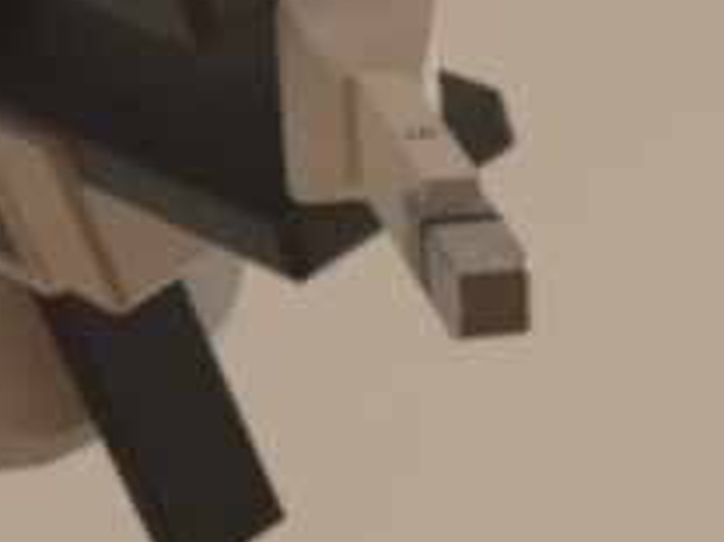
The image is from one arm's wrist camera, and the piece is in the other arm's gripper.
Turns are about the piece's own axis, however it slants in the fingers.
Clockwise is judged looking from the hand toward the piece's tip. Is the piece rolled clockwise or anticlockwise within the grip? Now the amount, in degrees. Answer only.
anticlockwise, 17°
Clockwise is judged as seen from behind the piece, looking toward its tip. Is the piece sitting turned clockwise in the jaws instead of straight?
no
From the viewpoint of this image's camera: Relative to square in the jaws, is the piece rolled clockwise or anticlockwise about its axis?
clockwise
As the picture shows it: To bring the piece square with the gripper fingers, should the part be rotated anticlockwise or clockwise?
anticlockwise
